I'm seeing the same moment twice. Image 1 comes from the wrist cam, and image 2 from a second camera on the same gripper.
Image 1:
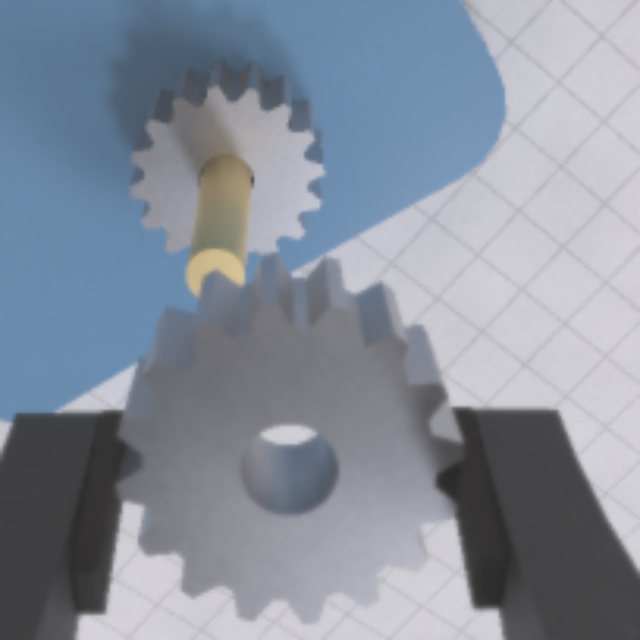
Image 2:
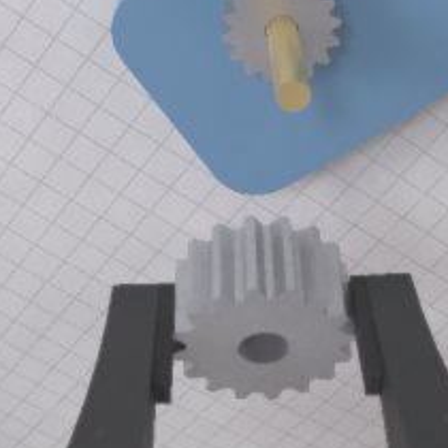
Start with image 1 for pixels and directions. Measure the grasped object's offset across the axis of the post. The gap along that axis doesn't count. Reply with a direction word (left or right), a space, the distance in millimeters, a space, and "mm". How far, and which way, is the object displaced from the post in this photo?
right 8 mm
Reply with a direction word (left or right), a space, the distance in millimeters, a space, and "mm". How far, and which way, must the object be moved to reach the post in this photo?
left 8 mm
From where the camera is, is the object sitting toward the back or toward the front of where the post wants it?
front
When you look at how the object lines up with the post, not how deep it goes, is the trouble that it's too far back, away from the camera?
No
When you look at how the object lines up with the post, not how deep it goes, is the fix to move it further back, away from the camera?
Yes
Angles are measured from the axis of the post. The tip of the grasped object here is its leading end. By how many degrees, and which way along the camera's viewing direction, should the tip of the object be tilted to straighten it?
9° toward the camera
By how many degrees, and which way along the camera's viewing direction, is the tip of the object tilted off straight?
9° away from the camera
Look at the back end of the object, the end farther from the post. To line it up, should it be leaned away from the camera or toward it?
Away
